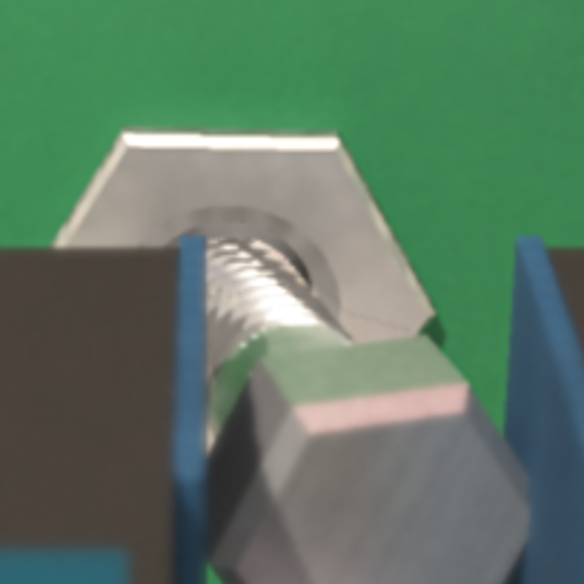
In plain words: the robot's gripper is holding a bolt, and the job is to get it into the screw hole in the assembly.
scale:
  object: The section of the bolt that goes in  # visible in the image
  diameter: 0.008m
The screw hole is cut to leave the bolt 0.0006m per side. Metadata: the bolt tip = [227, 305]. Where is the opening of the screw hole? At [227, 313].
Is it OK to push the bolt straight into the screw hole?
Not yet. Tilt the bolt's rear end 14° to the left, pivoting on its leading end. Move the bolt 0.0008 m away from the viewer. Then slide it straight in.
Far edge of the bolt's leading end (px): [229, 373]
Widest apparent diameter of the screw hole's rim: 178 px
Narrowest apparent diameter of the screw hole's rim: 165 px
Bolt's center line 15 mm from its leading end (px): [310, 428]
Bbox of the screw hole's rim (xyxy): [138, 230, 315, 395]
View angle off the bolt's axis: 26°
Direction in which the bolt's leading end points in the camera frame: [-0.24, -0.30, 0.92]
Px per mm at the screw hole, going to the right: 19.2
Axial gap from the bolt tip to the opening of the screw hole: 0.0010 m
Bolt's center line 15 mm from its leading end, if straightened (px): [231, 428]
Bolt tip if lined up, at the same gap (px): [227, 320]
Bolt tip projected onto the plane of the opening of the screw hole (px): [227, 298]
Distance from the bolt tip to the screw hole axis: 0.0008 m
